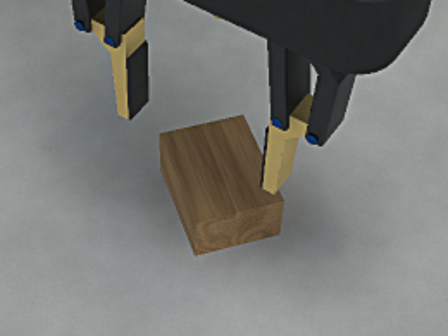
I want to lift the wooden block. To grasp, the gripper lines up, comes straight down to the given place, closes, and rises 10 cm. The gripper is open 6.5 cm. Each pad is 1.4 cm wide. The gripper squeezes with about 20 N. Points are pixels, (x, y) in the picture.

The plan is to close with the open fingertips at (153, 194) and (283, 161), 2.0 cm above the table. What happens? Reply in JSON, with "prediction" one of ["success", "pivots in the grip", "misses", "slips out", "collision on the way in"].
{"prediction": "success"}
